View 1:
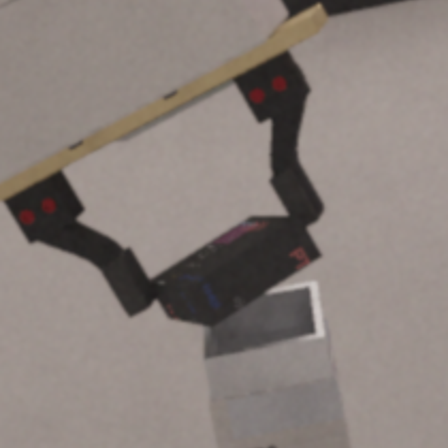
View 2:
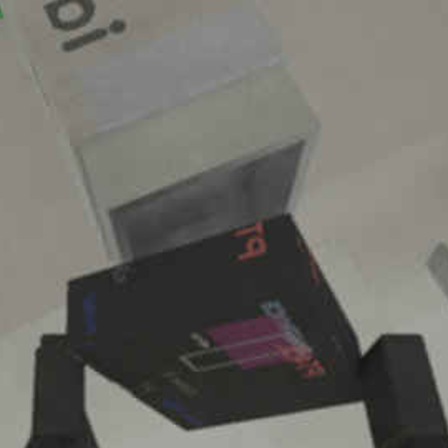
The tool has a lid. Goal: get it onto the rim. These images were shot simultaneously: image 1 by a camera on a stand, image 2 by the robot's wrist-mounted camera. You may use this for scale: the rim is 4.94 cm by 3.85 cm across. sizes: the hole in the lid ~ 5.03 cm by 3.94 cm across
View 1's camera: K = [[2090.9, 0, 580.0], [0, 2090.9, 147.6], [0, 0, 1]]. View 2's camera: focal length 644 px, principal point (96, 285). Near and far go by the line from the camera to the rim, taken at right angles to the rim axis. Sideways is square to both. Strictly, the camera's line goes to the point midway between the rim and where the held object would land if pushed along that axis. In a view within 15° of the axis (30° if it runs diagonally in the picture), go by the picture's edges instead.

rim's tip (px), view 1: (262, 318)
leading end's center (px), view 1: (244, 288)
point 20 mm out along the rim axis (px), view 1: (250, 262)
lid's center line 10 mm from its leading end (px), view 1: (228, 262)
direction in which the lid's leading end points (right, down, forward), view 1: [0.47, 0.86, 0.20]
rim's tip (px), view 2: (211, 232)
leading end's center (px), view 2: (224, 310)
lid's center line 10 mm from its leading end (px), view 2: (229, 355)
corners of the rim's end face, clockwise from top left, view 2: (107, 210), (321, 123), (284, 248), (133, 309)
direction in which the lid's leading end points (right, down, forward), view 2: [0.00, -0.86, 0.50]
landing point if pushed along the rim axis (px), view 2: (195, 252)
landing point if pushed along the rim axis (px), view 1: (252, 328)
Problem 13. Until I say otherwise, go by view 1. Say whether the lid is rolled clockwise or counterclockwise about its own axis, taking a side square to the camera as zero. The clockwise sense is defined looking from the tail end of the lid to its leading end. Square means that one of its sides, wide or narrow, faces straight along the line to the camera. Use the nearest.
counterclockwise
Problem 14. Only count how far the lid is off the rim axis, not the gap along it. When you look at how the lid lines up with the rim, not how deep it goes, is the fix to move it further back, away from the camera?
Yes
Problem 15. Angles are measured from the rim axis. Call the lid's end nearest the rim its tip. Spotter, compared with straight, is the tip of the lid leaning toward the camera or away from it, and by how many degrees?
Toward the camera, 10°
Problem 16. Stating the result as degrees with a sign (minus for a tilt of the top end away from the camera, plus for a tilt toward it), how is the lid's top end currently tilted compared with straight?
-10°
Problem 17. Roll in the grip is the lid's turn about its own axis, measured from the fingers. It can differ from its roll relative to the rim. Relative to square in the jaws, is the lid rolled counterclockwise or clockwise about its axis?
counterclockwise
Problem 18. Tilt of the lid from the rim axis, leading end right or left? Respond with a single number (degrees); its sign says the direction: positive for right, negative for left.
+19
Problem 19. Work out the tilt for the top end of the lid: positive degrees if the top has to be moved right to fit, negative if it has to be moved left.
+19°
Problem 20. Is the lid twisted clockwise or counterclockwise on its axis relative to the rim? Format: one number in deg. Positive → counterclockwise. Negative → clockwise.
+21
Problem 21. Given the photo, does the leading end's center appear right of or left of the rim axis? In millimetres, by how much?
left, 3.7 mm
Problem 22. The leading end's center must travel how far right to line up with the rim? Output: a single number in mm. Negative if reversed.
+3.7
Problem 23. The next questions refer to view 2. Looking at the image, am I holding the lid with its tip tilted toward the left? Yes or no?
No
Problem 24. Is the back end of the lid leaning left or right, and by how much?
Left, 17°
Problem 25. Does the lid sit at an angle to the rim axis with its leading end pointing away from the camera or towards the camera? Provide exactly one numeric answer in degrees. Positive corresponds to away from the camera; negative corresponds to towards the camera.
+13
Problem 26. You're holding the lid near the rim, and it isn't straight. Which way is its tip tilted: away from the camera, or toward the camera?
away
